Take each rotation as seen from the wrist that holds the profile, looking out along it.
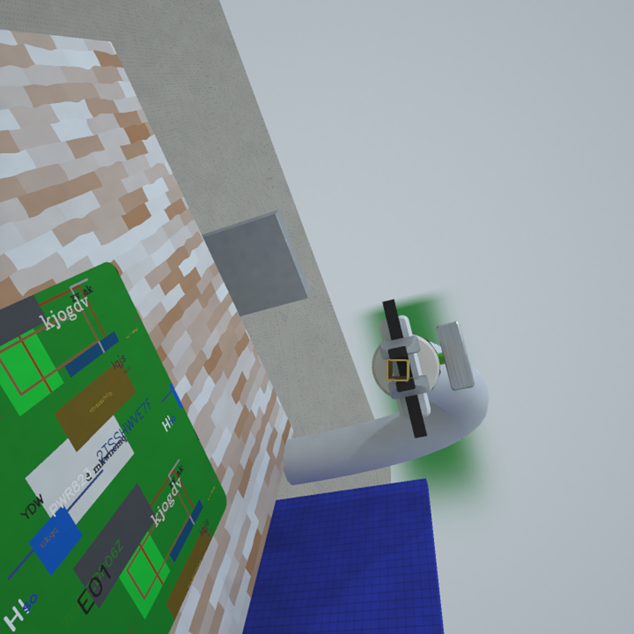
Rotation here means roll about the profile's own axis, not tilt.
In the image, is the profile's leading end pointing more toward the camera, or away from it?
toward

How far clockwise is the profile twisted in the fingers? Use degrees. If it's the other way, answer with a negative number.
-14
